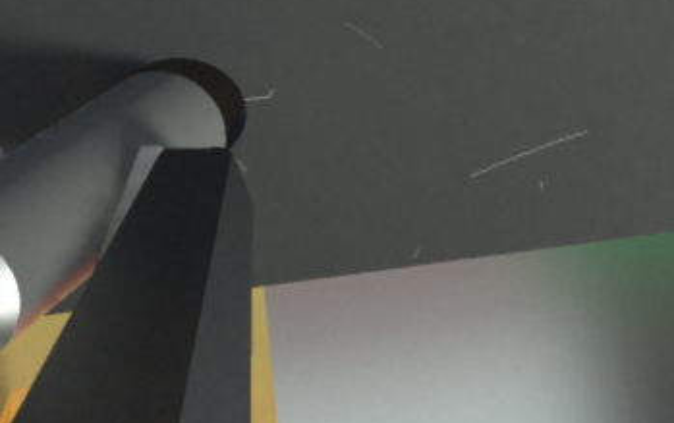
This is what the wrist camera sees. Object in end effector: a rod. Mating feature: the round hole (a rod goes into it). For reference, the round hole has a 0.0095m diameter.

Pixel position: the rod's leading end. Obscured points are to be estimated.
x=167, y=127

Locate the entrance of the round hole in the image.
x=180, y=112

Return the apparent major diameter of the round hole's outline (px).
134 px

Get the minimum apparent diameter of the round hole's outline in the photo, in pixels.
107 px

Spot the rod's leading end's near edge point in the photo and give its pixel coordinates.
x=176, y=81

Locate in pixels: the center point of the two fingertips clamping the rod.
x=84, y=168

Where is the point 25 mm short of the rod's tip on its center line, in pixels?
x=10, y=243

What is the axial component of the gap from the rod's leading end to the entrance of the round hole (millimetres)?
2.4 mm

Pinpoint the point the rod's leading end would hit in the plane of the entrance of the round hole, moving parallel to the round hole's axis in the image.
x=169, y=111

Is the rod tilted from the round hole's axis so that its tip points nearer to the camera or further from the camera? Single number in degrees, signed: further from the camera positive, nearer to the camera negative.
+10

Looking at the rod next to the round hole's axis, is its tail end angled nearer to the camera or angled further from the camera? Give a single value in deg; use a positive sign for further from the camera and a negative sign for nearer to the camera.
-10

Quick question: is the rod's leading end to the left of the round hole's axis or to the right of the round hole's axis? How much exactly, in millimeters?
Left, 0.8 mm

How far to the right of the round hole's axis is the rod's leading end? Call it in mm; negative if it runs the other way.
-0.8

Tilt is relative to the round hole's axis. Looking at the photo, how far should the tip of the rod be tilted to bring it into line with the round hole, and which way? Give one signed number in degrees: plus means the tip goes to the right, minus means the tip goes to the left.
-19°

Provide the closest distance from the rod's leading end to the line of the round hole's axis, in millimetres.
0.8 mm
